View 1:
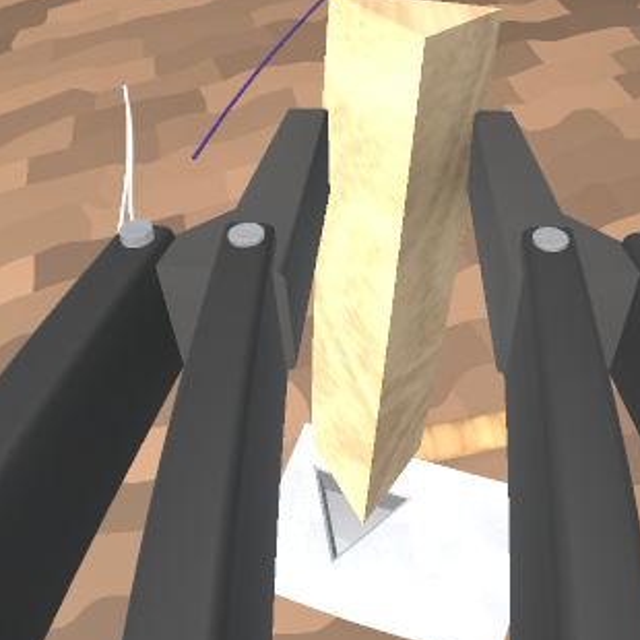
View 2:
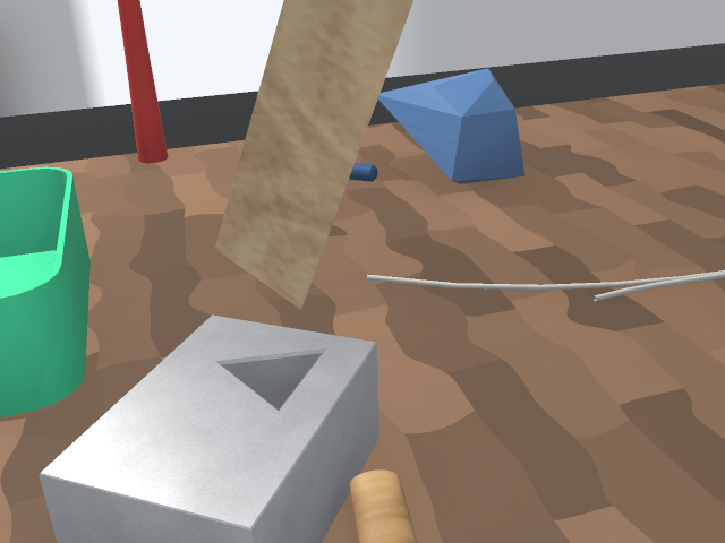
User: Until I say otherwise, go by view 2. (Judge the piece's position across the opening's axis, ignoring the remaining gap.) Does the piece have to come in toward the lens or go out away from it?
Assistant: out
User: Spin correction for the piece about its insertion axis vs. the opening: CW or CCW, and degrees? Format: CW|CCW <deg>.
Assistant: CW 17
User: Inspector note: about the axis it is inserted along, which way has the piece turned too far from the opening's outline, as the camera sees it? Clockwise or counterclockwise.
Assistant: counterclockwise
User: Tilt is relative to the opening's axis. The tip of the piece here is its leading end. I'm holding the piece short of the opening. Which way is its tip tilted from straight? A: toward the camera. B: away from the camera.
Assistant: B
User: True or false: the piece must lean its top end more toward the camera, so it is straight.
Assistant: False
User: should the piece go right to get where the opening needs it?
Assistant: no
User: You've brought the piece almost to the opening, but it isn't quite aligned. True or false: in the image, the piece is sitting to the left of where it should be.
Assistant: False
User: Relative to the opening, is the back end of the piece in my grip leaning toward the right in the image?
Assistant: Yes
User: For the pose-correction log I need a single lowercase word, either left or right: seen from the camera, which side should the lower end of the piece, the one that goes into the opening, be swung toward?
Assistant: right
